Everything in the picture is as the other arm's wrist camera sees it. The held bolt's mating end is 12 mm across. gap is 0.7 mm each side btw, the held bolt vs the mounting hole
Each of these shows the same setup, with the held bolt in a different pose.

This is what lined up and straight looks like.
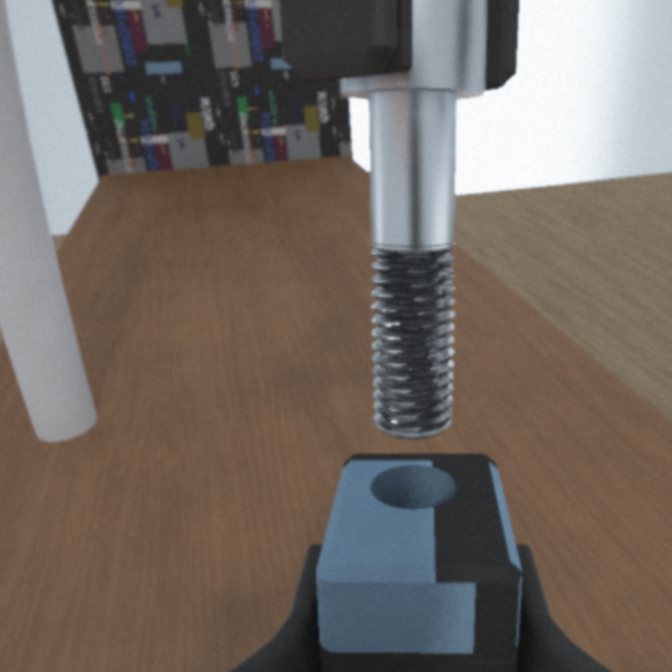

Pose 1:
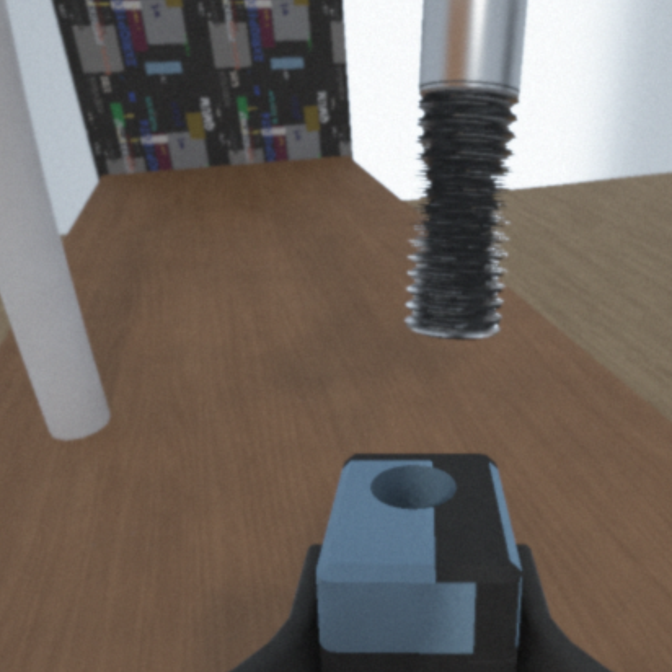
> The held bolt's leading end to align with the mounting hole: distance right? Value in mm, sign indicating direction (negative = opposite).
-5.3
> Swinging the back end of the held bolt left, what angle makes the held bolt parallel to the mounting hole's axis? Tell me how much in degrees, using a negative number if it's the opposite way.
3.0
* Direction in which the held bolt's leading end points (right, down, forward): [-0.05, 0.98, 0.21]

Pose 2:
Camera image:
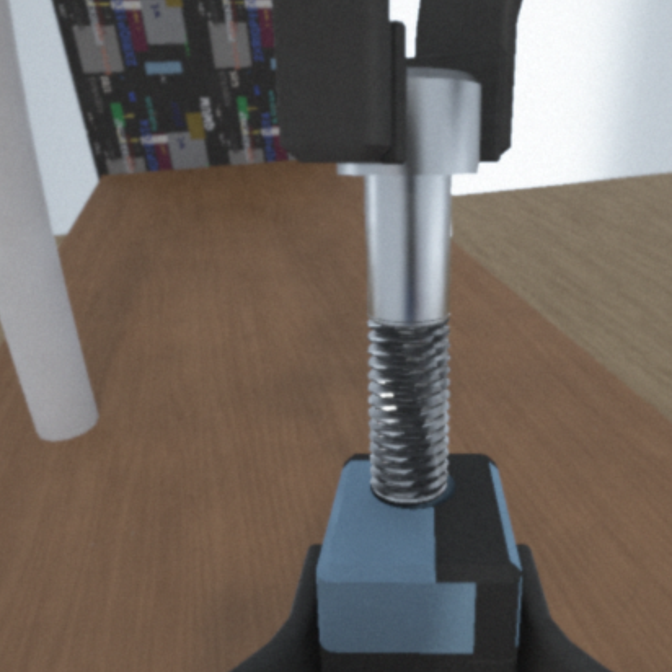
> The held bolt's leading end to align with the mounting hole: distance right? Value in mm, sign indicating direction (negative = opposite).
0.6
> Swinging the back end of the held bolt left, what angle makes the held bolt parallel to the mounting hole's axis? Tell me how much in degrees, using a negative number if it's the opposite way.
0.0
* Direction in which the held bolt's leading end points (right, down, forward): [0.00, 0.96, 0.29]
